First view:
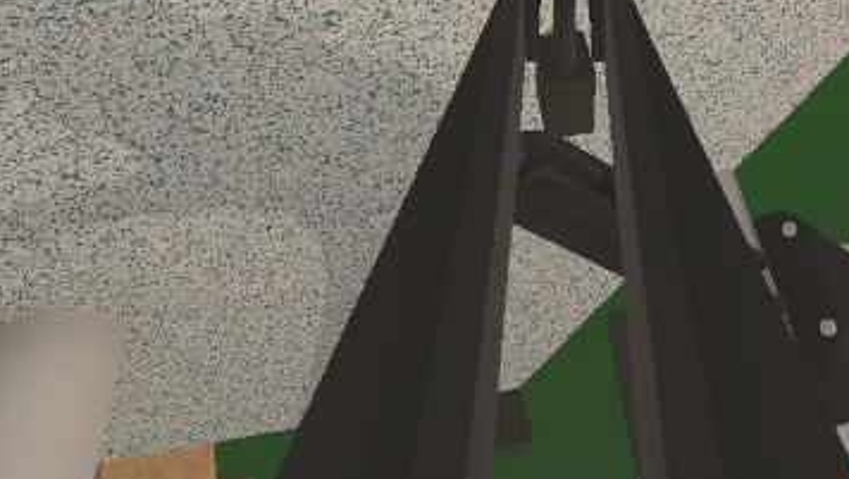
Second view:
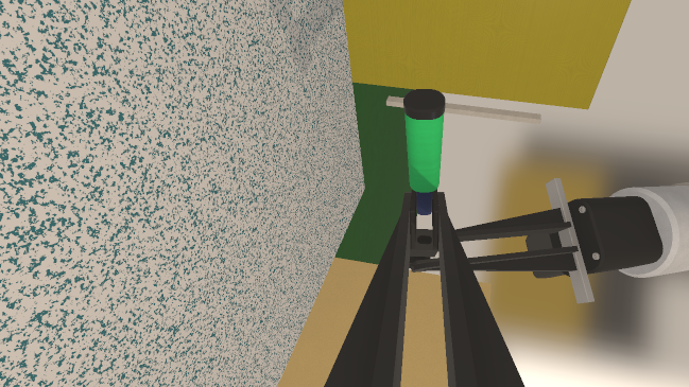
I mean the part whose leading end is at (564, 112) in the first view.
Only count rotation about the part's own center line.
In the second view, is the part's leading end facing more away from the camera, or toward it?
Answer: toward

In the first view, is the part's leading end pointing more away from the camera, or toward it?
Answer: away

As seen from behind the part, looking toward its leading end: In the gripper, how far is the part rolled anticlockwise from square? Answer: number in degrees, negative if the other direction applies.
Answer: 11
